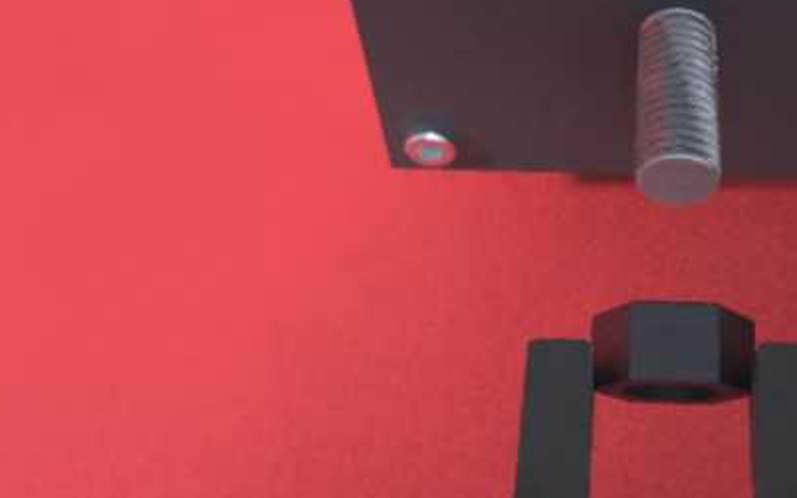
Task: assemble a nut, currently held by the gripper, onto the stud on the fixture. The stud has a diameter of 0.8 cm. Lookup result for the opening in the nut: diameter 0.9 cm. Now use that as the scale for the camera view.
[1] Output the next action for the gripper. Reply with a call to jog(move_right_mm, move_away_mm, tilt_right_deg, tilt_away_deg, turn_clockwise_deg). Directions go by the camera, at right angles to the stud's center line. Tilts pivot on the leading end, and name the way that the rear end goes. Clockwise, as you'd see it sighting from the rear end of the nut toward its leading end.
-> jog(0.4, -7.1, 1, -18, 0)

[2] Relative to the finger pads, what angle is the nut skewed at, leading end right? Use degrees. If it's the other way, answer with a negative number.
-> 0.8
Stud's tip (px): [677, 182]
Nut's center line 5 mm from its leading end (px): [672, 372]
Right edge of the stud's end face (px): [720, 182]
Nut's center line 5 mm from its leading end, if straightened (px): [673, 366]
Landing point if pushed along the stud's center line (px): [673, 227]
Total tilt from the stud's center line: 18.3°
